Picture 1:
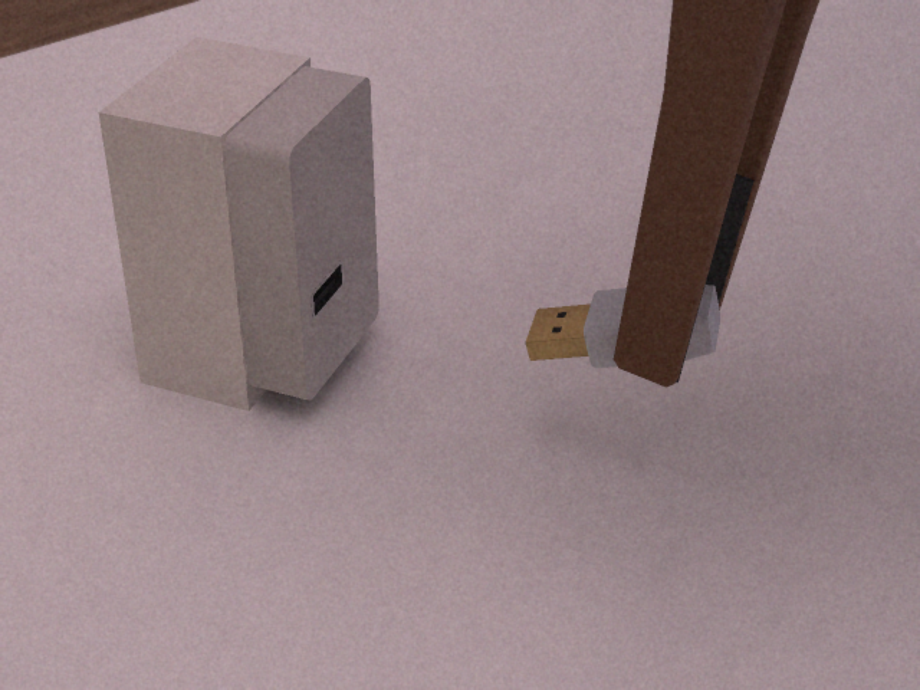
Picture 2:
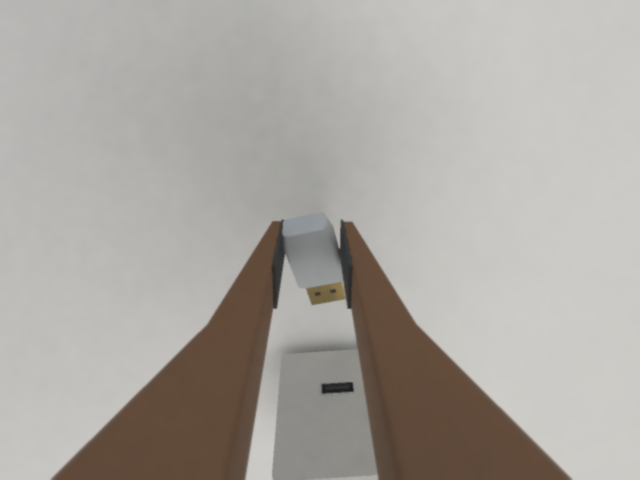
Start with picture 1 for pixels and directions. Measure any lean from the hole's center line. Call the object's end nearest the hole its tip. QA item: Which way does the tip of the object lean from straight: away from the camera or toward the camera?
The tip leans 2° away from the camera.
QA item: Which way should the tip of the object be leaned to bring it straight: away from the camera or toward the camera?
The tip should be leaned 2° toward the camera.
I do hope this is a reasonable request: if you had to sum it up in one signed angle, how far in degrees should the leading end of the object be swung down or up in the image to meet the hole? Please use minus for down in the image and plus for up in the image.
+17°
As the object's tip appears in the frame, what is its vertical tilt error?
Tip tilted down
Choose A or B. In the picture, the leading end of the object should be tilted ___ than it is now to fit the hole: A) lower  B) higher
B
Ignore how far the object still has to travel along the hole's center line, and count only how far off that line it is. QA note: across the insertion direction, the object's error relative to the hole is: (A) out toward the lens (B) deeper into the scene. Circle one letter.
B
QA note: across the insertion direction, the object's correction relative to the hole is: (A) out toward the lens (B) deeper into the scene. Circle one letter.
A
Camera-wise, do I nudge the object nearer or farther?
nearer
